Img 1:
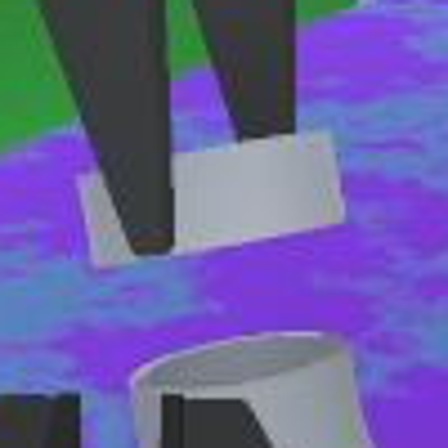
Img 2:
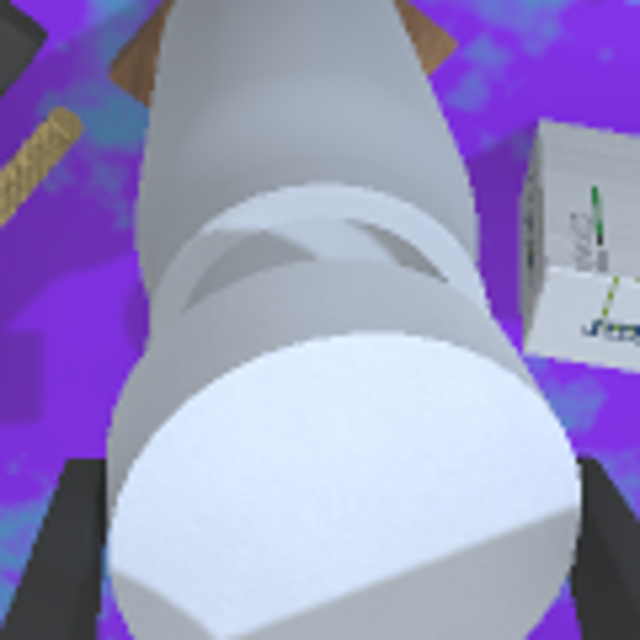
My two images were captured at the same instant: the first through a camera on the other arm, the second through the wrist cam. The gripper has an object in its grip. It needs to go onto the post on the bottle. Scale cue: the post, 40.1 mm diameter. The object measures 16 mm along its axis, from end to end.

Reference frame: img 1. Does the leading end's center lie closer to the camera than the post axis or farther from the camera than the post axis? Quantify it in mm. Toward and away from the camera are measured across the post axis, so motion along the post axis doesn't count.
closer, 1.1 mm
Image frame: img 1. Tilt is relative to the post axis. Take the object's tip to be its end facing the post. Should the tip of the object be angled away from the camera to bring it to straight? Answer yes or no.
yes
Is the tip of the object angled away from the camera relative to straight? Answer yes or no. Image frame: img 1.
no
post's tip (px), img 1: (238, 358)
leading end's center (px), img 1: (220, 244)
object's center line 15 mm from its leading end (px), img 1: (204, 160)
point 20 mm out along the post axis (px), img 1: (218, 248)
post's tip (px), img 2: (320, 345)
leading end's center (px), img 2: (324, 457)
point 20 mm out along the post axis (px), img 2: (332, 445)
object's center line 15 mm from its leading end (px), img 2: (349, 543)
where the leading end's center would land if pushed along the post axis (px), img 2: (313, 352)
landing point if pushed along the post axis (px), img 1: (240, 359)
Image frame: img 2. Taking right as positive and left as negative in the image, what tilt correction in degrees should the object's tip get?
6°
